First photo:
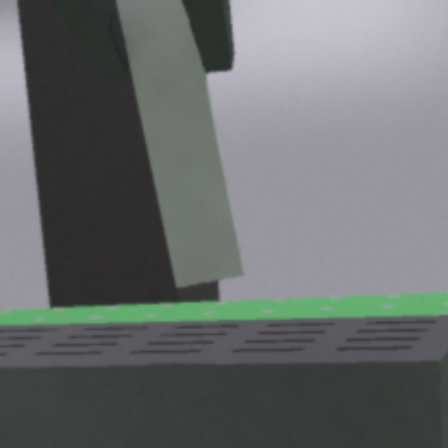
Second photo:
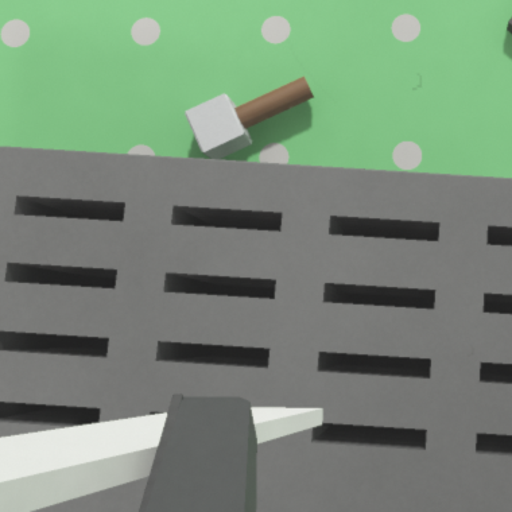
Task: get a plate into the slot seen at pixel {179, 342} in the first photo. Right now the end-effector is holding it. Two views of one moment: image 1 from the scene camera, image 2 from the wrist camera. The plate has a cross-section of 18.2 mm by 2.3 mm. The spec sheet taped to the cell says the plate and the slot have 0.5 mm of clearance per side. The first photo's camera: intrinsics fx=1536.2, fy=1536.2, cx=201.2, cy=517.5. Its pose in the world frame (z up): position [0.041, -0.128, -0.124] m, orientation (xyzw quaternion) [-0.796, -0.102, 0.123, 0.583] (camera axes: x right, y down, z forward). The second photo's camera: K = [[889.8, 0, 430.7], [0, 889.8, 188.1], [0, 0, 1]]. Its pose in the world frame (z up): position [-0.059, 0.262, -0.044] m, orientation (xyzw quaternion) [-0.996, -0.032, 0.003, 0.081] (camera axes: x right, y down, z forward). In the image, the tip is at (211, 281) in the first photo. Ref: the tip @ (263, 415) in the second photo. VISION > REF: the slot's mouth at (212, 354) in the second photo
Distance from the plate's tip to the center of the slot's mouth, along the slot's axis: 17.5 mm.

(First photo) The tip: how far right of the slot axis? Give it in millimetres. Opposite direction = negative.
9.5

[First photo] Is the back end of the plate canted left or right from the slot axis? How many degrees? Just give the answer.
7.2° left

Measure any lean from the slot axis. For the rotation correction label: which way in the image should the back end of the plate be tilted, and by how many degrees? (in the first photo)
Right, 7.2°

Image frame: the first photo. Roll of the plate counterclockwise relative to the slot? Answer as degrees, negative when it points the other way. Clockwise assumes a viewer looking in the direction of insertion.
3.7

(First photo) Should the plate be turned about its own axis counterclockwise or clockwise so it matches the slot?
Clockwise

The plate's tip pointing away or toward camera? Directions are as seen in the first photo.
toward

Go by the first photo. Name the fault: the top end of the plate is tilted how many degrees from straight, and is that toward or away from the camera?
3.3 degrees away from the camera

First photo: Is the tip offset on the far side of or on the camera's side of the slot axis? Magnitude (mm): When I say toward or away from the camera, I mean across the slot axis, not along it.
11.5 mm to the camera's side

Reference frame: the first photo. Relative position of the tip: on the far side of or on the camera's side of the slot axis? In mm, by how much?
11.5 mm to the camera's side

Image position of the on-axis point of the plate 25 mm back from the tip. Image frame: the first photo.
(191, 183)

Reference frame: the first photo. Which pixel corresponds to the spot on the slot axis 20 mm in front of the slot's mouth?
(173, 268)

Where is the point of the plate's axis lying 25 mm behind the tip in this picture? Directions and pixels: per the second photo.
(198, 429)

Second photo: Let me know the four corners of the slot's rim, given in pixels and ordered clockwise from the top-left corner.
(157, 341), (269, 348), (268, 368), (155, 361)

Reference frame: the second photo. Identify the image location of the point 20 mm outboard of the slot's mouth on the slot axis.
(180, 357)

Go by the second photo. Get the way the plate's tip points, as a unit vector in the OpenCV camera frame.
[0.14, 0.18, 0.97]

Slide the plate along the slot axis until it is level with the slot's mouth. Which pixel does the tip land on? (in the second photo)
(282, 406)

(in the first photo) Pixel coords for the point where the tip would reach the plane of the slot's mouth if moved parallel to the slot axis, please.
(216, 347)

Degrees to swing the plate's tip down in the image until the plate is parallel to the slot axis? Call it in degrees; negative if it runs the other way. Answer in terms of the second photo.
-1.2
